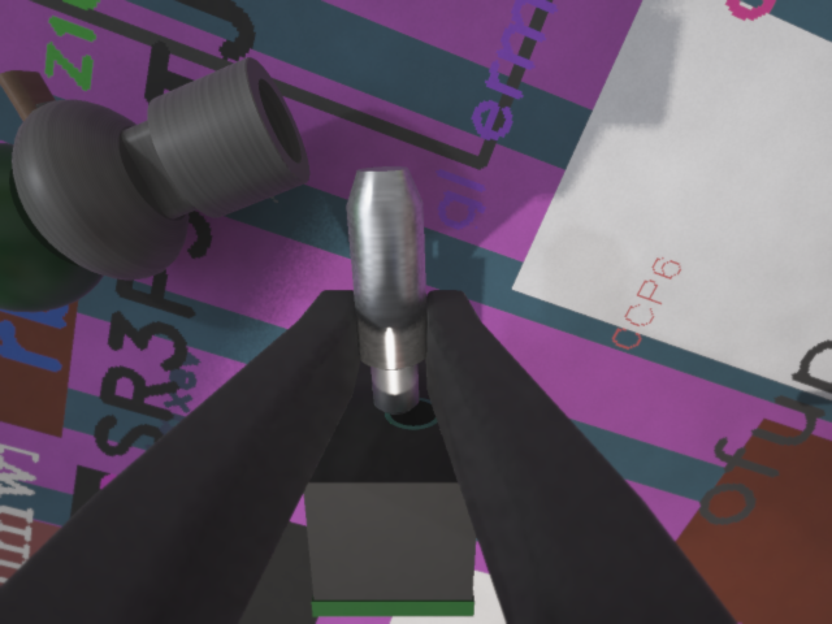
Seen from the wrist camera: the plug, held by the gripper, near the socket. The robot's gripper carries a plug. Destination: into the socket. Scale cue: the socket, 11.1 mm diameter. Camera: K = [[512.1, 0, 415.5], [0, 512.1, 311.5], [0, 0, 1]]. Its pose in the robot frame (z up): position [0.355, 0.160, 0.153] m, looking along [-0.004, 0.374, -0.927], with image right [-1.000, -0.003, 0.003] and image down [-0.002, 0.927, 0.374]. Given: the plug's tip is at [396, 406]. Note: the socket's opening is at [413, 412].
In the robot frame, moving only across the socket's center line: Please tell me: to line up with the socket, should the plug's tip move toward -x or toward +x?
-x

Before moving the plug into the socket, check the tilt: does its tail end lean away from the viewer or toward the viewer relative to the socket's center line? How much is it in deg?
1° away

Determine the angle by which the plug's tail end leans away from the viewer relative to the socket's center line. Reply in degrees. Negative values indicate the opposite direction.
1

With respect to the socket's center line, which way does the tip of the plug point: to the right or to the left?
Right

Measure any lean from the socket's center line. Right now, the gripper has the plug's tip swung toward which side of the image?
Right

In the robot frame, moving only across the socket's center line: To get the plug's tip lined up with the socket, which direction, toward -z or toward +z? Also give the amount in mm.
2.3 mm +z

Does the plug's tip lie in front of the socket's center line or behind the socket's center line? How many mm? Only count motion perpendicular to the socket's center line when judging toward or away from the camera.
2.4 mm behind

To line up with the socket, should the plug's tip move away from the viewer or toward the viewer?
Toward

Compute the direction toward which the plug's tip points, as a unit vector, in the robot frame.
[-0.04, 1.00, 0.02]

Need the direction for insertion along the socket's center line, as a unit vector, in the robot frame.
[0.00, 1.00, 0.00]
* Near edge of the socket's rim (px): [413, 426]
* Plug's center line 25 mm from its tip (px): [391, 308]
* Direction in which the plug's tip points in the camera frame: [0.04, 0.93, 0.36]
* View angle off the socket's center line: 57°
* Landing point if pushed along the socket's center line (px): [396, 407]
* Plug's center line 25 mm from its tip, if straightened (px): [395, 309]
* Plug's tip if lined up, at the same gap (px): [413, 411]
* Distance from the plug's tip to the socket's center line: 4.6 mm
